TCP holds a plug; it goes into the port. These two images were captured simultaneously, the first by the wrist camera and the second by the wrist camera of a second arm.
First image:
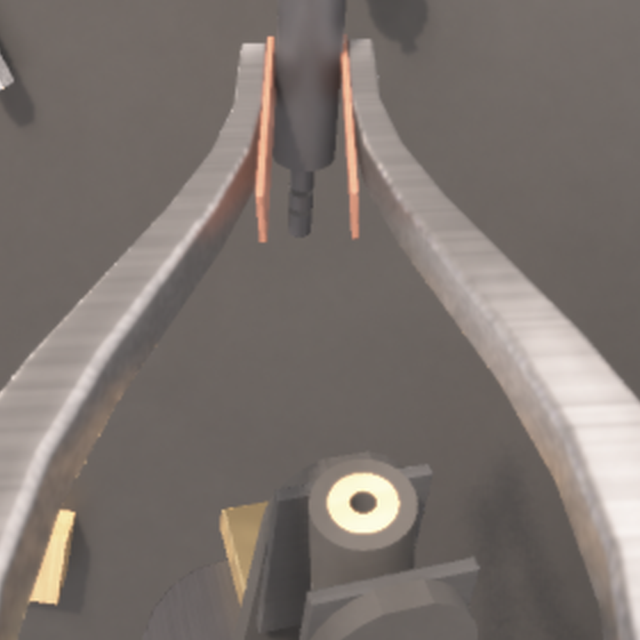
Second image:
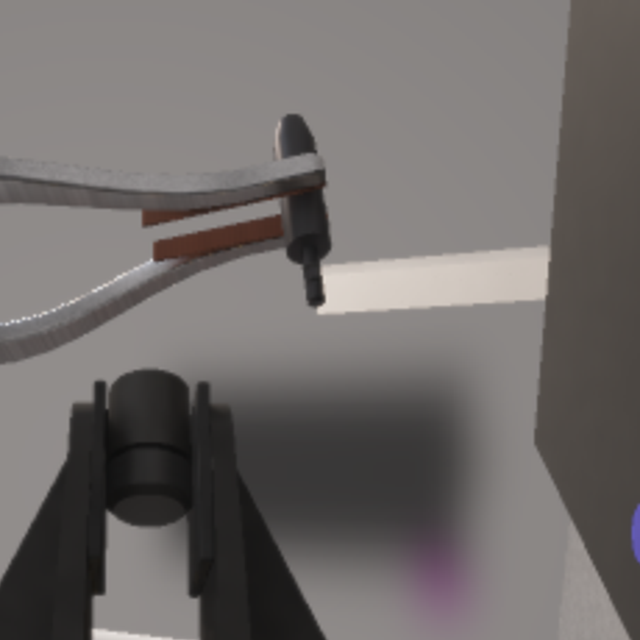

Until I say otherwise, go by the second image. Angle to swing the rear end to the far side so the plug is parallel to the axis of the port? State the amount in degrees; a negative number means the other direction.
4

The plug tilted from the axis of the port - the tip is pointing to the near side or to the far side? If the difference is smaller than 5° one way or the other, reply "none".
none

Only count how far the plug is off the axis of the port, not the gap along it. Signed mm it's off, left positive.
-32 mm

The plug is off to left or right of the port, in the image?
Right

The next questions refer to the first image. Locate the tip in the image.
(299, 233)

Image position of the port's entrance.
(363, 502)

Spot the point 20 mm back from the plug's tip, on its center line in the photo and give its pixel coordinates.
(305, 118)

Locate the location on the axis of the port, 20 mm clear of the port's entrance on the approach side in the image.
(364, 394)

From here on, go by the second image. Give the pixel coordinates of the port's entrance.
(149, 394)

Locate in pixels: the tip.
(316, 304)

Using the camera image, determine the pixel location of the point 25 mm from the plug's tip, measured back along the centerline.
(303, 209)

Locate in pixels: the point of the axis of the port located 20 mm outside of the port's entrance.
(149, 310)

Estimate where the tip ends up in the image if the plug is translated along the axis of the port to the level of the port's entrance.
(330, 393)

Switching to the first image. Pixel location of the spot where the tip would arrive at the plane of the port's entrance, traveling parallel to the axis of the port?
(302, 340)
